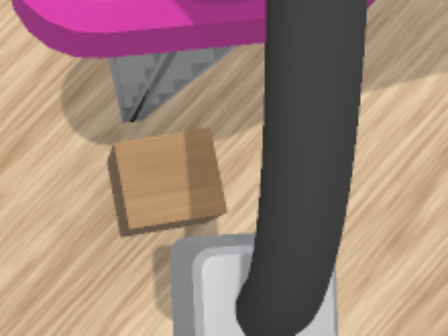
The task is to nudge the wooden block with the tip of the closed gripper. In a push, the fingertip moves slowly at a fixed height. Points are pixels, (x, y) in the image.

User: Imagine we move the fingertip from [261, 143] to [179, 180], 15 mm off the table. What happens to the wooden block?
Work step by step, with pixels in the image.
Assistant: In the image, it goes mostly left.
The center of mass is at [162, 185].
The push's line passes through the center of mass.
Pushing left, through the center of mass, slides it with almost no turn.
Answer: It slides along with almost no turn.
